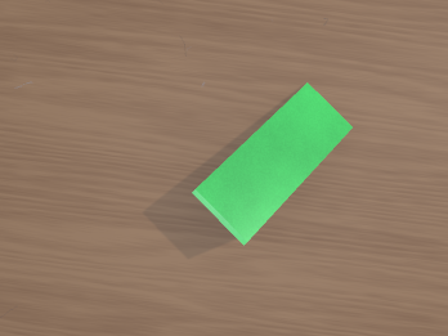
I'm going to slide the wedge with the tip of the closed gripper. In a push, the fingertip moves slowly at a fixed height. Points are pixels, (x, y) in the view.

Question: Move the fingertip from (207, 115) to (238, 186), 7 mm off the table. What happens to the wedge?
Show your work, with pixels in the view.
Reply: In the view, it goes mostly down.
The center of mass is at (261, 174).
The push's line passes left of the center of mass.
Pushing down, left of the center of mass, turns it counterclockwise.
Answer: It slides, and turns counterclockwise by about 25° (seen from above).
